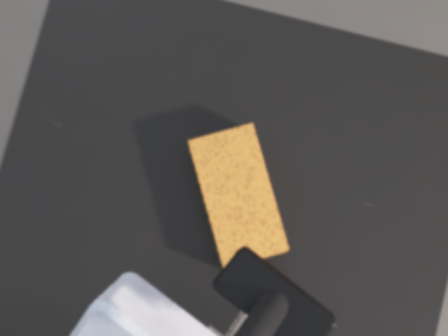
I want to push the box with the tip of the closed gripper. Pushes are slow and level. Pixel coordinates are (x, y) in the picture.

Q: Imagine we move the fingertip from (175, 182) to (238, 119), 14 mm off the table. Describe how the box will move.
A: It slides, and turns clockwise by about 35° (seen from above).
